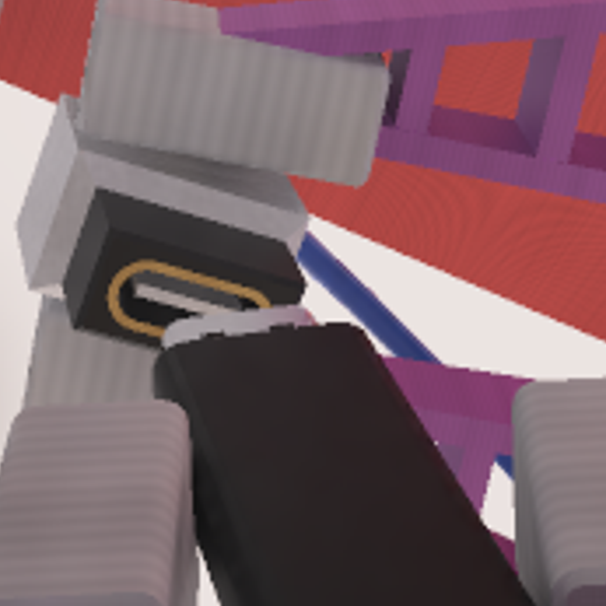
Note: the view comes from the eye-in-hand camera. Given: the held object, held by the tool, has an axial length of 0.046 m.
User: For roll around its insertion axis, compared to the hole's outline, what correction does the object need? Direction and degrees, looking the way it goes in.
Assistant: Clockwise 23°
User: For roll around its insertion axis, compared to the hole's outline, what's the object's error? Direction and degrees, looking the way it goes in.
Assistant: Counterclockwise 23°
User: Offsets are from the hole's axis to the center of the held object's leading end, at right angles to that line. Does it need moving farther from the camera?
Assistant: Yes.
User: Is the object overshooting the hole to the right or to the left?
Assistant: right
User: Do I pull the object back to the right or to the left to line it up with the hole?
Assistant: left
